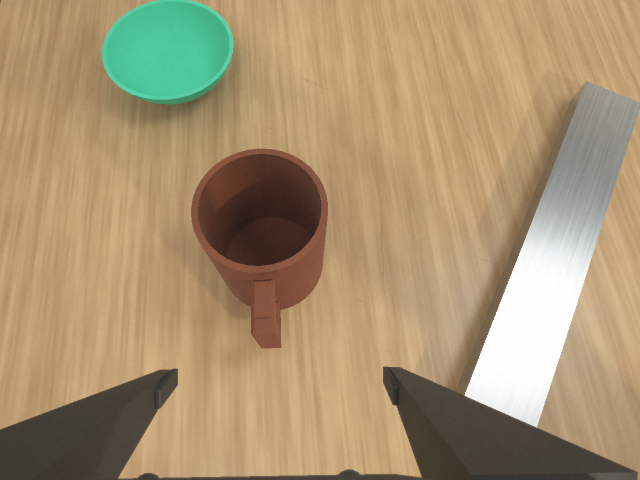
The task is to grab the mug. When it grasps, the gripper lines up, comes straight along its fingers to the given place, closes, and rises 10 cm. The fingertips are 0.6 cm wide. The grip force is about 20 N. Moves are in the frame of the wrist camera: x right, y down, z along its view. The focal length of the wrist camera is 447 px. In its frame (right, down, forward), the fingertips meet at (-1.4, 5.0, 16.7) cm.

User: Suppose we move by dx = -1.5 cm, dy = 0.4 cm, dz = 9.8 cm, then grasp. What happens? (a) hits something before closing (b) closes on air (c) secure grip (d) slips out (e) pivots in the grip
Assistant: c
